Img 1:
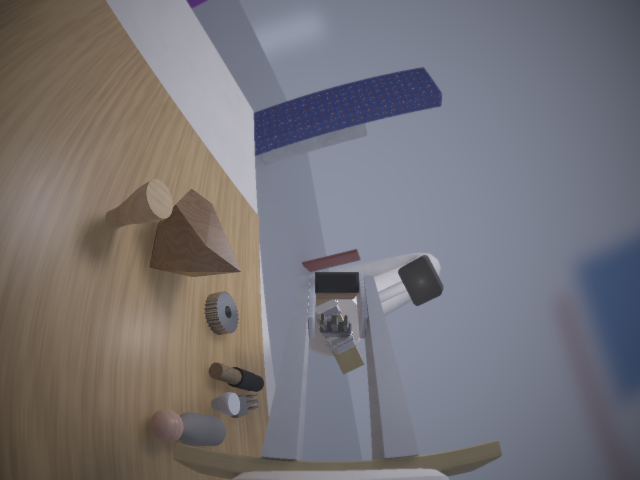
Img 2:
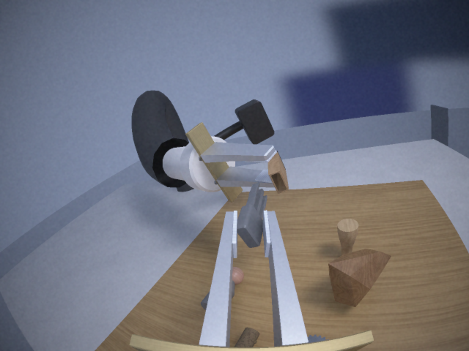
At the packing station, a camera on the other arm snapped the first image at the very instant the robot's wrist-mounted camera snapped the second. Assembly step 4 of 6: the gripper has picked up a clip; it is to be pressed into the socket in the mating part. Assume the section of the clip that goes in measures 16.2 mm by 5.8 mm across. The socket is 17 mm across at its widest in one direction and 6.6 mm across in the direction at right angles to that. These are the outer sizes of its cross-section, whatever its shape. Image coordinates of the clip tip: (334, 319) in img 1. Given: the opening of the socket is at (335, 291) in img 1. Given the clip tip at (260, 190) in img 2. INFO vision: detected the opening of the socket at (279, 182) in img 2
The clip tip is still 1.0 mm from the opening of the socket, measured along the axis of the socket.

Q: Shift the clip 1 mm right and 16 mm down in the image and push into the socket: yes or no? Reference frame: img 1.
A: No. That move goes the wrong way. Tilt the clip's rear end 3° left and 8° up in the image, pivoting on its leading end. Twist it 3° clockwise, as seen from its rear end. Move the clip 1 mm right and 16 mm up in the image. Then guide it straight in.
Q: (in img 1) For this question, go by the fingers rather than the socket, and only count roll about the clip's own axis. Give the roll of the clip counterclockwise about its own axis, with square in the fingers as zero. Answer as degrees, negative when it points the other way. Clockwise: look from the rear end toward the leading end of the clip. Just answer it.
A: +29
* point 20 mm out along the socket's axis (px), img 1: (334, 295)
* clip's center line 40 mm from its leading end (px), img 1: (336, 329)
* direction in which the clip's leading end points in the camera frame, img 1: [-0.08, -0.43, -0.90]
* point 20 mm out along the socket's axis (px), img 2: (280, 199)
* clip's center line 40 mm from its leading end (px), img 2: (249, 229)
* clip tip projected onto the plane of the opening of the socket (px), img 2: (260, 189)
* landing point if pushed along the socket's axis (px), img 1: (334, 319)
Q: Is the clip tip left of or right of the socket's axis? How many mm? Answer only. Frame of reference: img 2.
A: left, 15 mm
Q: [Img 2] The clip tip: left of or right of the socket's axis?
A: left
